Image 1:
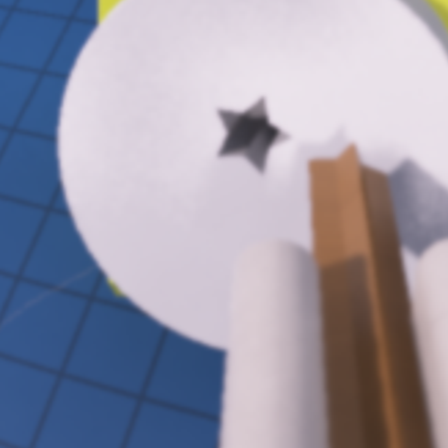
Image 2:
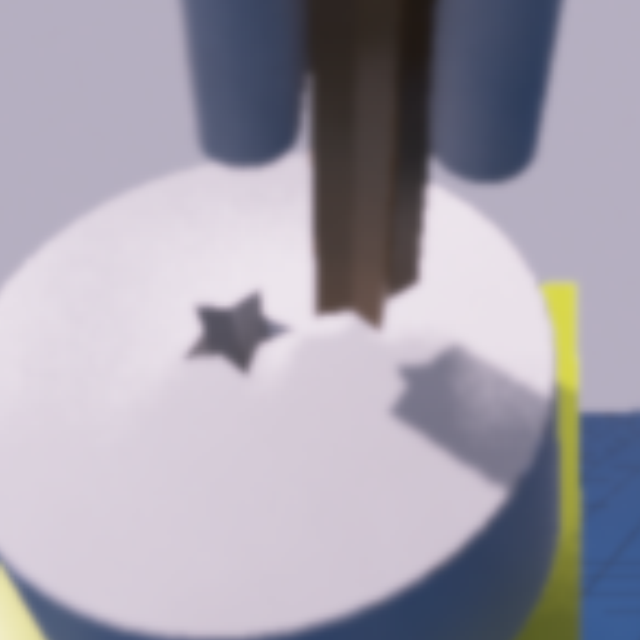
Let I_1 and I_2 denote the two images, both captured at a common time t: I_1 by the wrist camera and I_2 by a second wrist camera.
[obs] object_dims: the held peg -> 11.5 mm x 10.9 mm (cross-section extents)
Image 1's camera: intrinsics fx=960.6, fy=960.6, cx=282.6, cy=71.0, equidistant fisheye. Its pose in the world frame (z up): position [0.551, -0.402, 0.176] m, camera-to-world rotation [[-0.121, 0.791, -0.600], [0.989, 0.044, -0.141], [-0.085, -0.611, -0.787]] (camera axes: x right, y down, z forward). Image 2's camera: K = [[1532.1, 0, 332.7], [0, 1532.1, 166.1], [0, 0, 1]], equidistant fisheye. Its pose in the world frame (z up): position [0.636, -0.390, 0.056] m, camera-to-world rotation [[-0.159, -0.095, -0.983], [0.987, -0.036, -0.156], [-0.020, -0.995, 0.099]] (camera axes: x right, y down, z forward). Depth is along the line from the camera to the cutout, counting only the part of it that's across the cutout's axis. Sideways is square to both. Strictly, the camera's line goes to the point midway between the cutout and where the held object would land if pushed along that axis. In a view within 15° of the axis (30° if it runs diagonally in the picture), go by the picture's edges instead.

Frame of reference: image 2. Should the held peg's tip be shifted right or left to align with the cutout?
left
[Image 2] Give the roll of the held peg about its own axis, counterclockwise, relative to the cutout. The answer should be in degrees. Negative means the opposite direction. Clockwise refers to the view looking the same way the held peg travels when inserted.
6.2
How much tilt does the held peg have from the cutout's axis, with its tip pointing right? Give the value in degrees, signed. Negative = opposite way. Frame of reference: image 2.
-5.2
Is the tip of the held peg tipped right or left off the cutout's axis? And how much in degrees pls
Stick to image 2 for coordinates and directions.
5.2° left
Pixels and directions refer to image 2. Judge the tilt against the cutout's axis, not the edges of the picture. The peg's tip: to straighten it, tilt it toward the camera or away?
Toward, by 12.7°.
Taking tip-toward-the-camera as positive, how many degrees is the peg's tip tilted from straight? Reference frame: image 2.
-12.7 degrees
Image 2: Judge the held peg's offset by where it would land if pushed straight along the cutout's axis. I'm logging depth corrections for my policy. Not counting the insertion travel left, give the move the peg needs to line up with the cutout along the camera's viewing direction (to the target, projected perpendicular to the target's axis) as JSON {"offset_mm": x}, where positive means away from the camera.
{"offset_mm": 7}
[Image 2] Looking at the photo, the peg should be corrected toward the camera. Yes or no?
No
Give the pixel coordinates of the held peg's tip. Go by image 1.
(344, 176)
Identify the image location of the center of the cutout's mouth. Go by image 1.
(250, 134)
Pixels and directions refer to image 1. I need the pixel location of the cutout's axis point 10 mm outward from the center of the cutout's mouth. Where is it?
(237, 153)
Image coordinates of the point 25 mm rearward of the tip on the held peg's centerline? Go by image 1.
(356, 277)
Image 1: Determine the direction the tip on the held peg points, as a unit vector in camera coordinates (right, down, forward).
[0.00, -0.39, 0.92]
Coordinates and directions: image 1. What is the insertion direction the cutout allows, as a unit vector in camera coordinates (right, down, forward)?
[0.15, -0.21, 0.97]
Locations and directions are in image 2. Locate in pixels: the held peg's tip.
(360, 287)
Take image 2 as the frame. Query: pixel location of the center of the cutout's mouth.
(235, 330)
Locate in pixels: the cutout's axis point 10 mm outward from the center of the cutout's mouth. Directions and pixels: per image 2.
(218, 270)
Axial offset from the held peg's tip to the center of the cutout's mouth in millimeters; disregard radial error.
10 mm
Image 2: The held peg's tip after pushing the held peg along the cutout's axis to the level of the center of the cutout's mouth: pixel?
(371, 346)
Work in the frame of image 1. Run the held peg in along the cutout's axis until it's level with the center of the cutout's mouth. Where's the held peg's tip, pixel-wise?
(349, 156)
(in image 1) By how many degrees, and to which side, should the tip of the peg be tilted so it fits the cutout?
12.0° to the right
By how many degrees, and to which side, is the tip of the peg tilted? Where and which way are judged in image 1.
12.0° to the left
